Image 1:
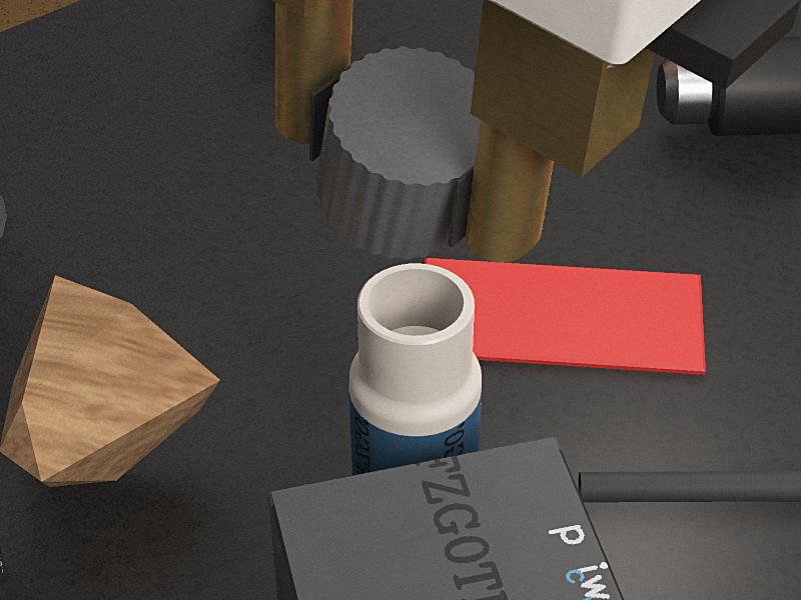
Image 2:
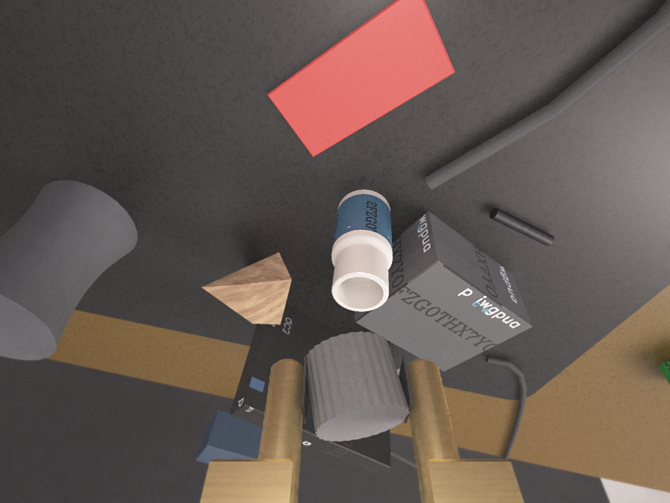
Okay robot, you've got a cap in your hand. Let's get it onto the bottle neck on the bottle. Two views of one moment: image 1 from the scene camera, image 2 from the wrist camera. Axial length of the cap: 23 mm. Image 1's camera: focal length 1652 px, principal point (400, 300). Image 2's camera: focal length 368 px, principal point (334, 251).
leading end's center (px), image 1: (396, 191)
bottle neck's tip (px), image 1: (415, 301)
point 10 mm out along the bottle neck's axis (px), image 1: (416, 262)
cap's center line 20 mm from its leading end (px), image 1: (412, 123)
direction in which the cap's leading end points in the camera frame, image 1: [-0.14, 0.51, 0.85]
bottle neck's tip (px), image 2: (360, 293)
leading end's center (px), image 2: (347, 354)
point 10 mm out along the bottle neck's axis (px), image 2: (359, 313)
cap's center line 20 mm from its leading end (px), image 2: (361, 415)
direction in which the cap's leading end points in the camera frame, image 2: [-0.19, -0.73, 0.66]
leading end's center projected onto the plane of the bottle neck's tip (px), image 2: (351, 295)
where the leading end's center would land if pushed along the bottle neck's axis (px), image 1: (396, 298)
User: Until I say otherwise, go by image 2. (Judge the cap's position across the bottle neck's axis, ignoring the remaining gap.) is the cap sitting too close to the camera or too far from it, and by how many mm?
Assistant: too far from the camera, 1.6 mm
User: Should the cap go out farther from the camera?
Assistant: No
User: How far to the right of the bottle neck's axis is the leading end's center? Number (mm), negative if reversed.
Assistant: -3.3
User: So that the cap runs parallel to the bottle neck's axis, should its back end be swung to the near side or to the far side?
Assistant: near side
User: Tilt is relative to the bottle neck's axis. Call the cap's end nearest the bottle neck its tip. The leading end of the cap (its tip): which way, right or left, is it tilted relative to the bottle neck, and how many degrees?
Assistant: Left, 16°
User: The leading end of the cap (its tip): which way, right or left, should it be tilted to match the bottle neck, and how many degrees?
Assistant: Right, 16°
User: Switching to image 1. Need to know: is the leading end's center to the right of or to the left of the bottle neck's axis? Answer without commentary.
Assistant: left
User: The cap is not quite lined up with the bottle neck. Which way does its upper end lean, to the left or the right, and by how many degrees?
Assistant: To the right, 8°
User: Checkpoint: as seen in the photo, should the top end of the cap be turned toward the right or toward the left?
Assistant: left
